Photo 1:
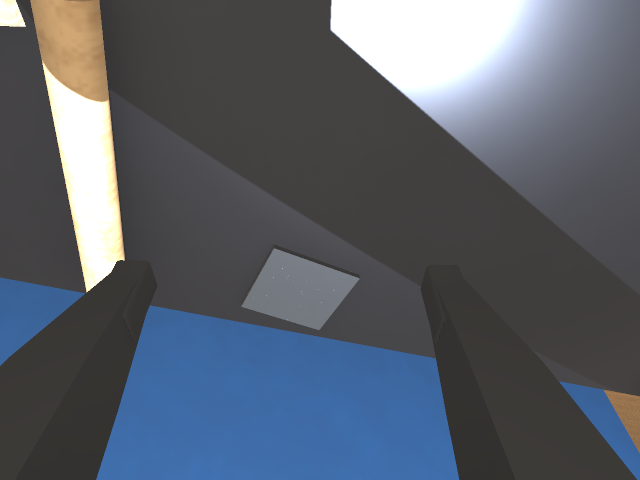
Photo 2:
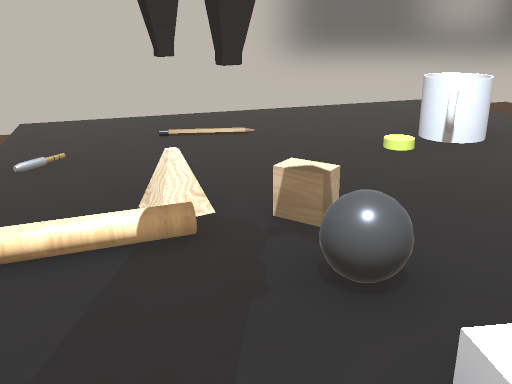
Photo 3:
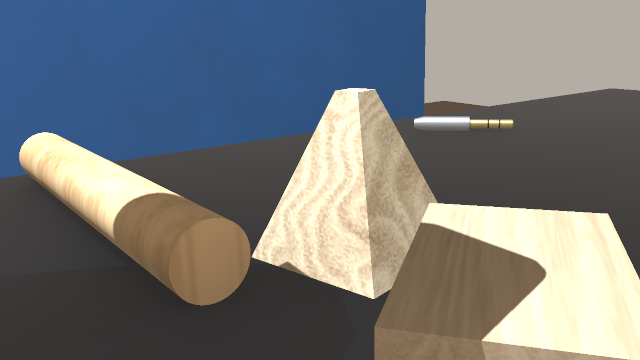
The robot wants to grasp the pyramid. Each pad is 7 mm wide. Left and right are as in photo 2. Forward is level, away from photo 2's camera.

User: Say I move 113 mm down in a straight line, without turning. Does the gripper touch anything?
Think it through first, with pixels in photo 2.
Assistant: Path of the gripper's tip: (192, 59) to (203, 261)
Height above the table: 142 mm to 29 mm
Nothing is in the way.
Answer: No
